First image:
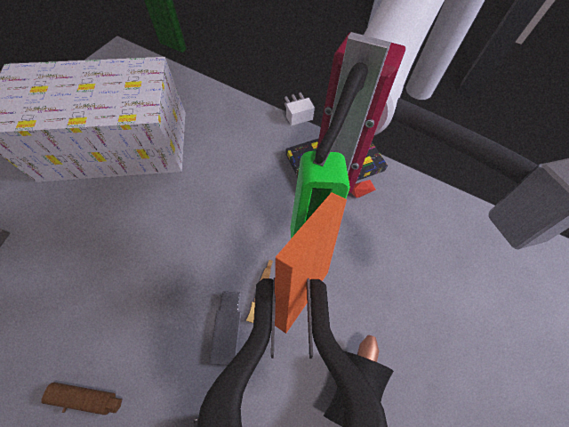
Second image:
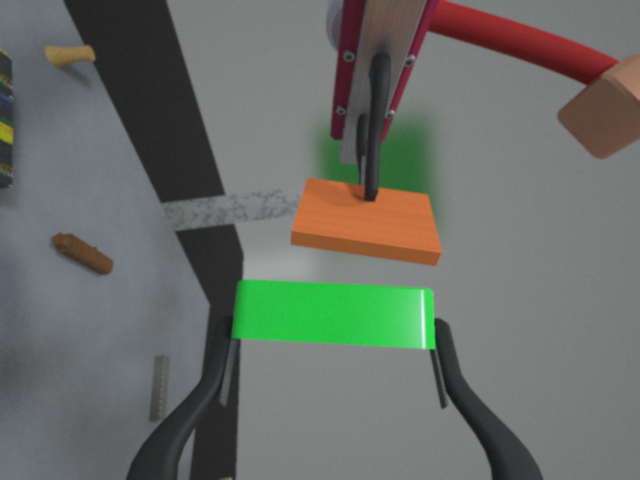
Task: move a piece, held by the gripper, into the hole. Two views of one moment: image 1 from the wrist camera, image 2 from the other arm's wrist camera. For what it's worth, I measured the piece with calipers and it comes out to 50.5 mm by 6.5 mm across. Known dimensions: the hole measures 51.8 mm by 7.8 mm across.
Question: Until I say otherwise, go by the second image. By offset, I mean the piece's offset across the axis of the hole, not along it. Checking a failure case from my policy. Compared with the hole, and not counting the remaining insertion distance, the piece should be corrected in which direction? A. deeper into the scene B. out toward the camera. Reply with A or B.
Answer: A

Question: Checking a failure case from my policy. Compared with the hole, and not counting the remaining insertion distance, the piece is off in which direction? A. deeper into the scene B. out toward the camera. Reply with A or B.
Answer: B

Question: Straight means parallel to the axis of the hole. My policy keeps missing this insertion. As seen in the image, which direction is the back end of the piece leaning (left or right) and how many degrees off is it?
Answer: Right, 1.6 degrees

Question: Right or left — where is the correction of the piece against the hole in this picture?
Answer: Left

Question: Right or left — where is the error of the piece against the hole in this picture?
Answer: Right

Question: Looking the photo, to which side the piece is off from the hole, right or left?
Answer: Right

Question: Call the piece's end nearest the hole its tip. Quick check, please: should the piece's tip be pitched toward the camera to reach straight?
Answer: No
